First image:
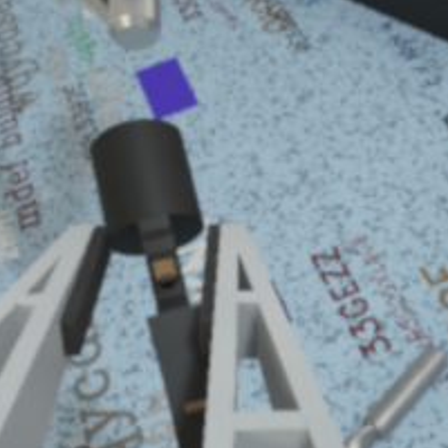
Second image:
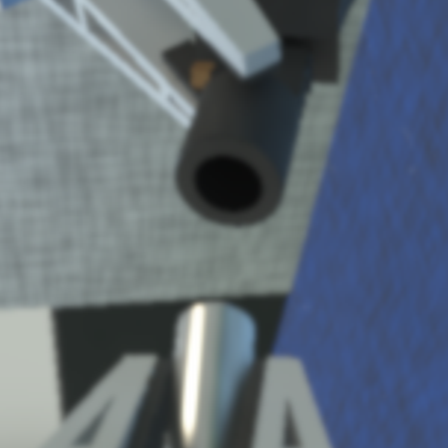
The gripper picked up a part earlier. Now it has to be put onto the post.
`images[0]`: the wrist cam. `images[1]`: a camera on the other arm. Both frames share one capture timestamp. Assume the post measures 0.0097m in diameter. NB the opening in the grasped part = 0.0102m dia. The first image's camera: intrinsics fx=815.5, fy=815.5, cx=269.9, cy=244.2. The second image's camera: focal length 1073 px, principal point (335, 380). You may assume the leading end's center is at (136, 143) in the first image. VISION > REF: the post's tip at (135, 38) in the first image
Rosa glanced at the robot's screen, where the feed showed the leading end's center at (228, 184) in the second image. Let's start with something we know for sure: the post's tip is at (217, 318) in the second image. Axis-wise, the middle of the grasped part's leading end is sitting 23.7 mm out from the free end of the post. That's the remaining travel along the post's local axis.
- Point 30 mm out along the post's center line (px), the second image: (231, 153)
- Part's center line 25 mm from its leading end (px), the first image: (166, 275)
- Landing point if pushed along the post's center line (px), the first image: (134, 38)
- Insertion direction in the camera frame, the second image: [-0.01, 0.83, -0.55]
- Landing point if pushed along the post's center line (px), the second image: (216, 317)
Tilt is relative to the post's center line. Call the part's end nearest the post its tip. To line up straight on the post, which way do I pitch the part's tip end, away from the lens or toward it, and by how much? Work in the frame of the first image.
Away from the lens, 5°
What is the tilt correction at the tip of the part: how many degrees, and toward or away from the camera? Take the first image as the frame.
5° away from the camera
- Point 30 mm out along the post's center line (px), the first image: (137, 173)
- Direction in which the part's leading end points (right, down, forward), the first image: [-0.25, -0.90, 0.35]
